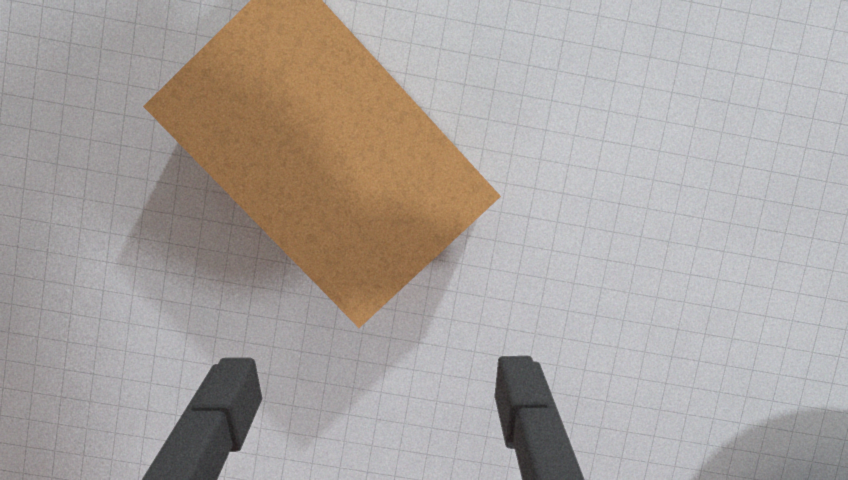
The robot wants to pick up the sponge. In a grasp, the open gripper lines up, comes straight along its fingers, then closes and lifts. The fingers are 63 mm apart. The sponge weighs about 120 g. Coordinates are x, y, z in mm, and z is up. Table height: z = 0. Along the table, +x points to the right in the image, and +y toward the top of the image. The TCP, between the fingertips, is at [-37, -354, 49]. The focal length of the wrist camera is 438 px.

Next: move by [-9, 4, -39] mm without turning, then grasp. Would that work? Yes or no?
No

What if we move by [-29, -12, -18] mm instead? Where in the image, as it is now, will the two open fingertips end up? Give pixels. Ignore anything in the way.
[184, 393] and [390, 391]

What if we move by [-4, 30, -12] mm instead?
[256, 262] and [475, 261]

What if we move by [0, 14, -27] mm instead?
[286, 303] and [480, 302]
